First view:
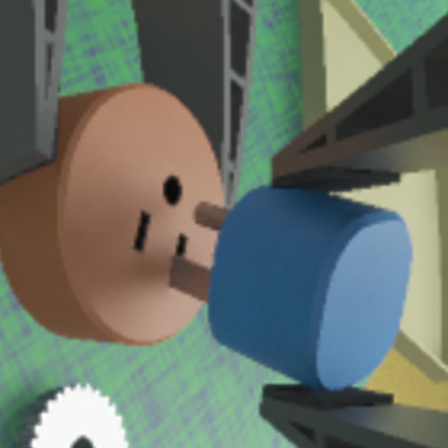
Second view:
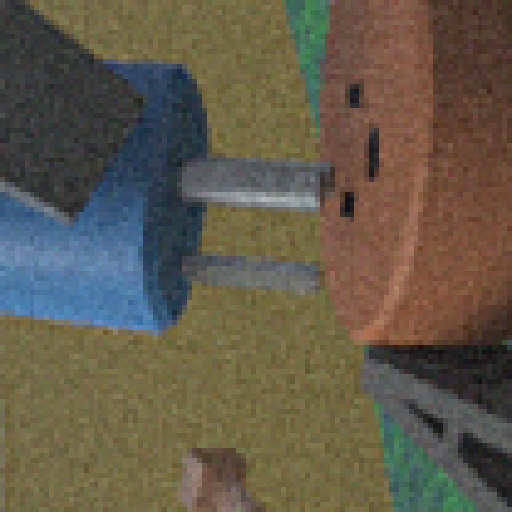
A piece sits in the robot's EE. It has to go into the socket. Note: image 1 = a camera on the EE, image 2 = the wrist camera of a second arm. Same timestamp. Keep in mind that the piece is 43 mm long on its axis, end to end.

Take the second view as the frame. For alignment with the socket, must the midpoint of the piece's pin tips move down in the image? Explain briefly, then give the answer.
Leading end at [326, 211], socket at [361, 152]
Gap along the axis ≈ 3.1 mm
Pushed straight in, it lands at [352, 212]
Its miss has a component of 60.7 px down in the image
Scale that way ≈ 8.8 px/mm
Offset = 60.7 / 8.8 = 6.9 mm
Answer: no
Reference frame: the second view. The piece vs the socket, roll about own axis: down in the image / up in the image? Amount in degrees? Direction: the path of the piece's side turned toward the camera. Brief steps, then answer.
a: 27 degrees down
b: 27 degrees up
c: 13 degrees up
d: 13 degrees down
Across its leading end, its midline runs from [318, 269] to [333, 156]
Matched to the socket, that would run from [320, 273] to [331, 150]
So it's rolled about 27° up in the image
Answer: b
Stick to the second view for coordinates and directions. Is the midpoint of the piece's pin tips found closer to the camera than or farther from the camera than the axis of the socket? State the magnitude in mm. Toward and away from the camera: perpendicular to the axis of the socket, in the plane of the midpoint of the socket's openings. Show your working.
The second view: leading end at [326, 211], socket at [361, 152]
The first view: leading end at [196, 241], socket at [166, 218]
Let g be the gap along the axis, d the offset away from the second view's camera, and s the offset downward in the second view
s ≈ 6.9 mm
In the second view it looks 3.6 mm out along the axis: 0.97 g + 0.23 d - 0.01 s = 3.6
In the first view it looks 4.8 mm across the axis (down is positive): 0.95 d + 0.32 s = 4.8
Solving: g = 3.1 mm, d = 2.7 mm
Answer: 2.7 mm farther
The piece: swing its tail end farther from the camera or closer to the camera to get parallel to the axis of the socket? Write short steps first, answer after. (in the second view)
If it were straight, the piece would be seen about 78° from end-on
It's seen about 95° from end-on
Its tail end leans 95 - 78 = 17° farther from the camera, so its leading end points closer to the camera
Answer: closer
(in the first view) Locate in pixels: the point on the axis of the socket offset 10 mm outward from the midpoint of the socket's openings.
[207, 216]
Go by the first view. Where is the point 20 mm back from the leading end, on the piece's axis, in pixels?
[270, 269]
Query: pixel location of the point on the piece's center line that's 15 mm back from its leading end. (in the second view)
[201, 202]
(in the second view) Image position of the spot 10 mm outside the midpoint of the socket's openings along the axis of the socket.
[276, 149]
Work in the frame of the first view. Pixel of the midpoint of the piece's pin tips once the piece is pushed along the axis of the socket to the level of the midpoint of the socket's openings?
[184, 241]
